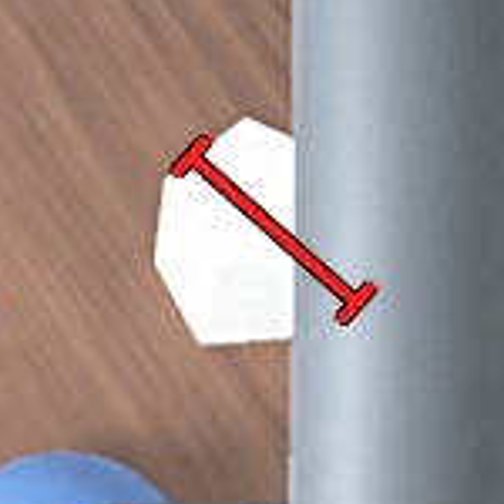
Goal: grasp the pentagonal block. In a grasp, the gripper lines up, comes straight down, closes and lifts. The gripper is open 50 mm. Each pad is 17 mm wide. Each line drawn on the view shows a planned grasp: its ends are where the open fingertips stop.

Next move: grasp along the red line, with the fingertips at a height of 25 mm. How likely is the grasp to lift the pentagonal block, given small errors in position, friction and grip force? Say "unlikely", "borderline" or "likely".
likely
